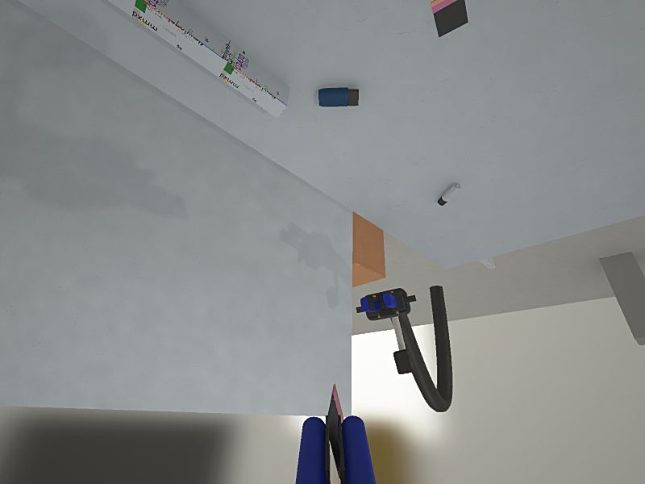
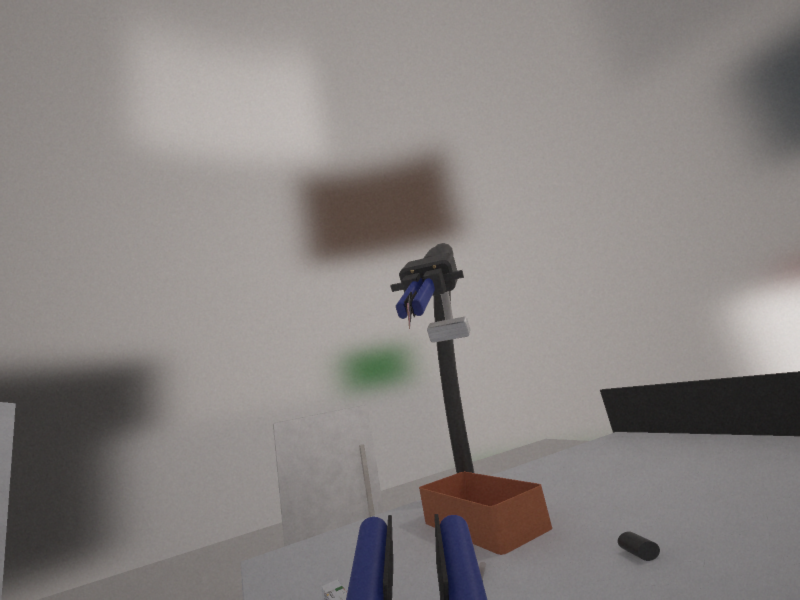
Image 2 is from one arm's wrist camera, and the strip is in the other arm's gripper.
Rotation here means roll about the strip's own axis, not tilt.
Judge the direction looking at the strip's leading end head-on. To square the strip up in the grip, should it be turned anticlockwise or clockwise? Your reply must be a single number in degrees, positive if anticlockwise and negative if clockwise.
12
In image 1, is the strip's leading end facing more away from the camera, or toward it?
Away
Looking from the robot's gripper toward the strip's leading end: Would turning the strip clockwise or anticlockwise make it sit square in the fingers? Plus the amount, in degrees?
Clockwise, 12°
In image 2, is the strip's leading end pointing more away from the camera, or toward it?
Toward
